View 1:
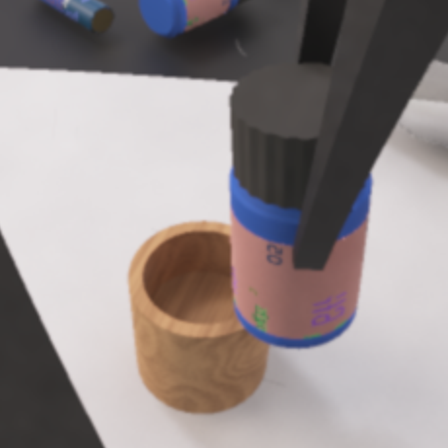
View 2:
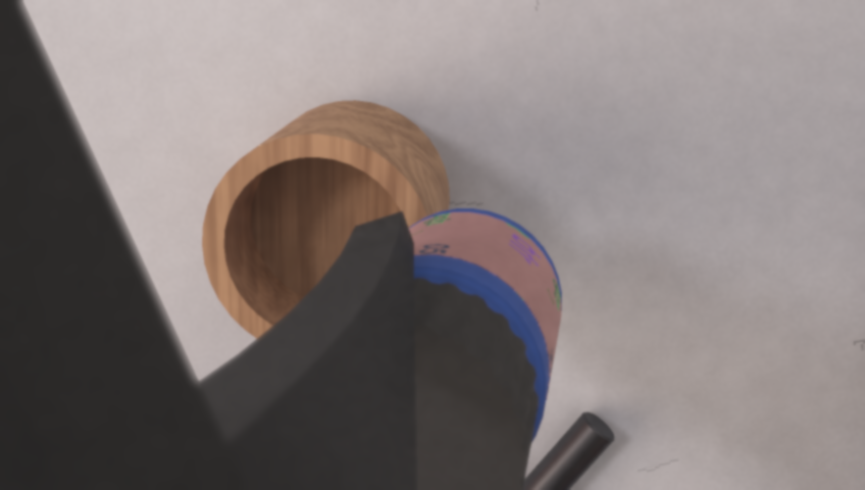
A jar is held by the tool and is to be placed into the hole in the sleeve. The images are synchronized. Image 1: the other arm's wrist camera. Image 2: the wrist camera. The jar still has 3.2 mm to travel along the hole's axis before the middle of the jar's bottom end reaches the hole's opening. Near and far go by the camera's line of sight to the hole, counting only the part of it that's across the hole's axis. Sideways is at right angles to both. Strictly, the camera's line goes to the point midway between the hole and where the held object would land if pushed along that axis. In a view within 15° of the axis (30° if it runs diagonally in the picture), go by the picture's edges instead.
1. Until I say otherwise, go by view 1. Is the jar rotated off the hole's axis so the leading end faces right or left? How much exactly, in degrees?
4.4° right
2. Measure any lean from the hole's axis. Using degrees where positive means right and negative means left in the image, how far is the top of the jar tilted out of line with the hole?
-4.4°
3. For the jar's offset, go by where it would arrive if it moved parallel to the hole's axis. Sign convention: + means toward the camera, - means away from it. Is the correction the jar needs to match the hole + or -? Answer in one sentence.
The correction is -.
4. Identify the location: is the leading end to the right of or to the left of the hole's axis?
Right
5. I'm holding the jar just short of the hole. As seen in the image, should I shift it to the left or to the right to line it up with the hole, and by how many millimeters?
To the left, 18 mm
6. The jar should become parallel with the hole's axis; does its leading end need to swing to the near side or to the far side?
Far side
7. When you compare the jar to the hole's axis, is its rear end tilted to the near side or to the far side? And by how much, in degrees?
4.7° to the far side
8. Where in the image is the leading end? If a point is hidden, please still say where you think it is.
[295, 308]
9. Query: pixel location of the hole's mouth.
[203, 274]
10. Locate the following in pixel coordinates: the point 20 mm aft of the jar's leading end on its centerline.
[299, 224]
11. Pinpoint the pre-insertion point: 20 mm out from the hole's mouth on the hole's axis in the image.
[204, 200]
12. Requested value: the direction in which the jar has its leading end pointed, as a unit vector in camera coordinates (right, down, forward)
[0.06, 0.77, 0.63]
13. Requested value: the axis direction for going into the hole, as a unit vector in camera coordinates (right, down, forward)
[-0.01, 0.71, 0.70]
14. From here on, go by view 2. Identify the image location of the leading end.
[470, 295]
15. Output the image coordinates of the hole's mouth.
[316, 250]
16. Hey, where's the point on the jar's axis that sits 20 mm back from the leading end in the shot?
[442, 349]
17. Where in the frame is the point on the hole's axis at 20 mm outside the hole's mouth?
[278, 306]
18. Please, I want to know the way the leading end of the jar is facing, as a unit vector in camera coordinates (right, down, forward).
[0.18, -0.22, 0.96]
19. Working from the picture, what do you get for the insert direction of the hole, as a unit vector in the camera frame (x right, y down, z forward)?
[0.08, -0.28, 0.96]
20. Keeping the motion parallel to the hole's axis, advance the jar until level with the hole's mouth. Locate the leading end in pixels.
[471, 286]
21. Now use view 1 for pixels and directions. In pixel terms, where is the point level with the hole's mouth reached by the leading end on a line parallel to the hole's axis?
[293, 319]
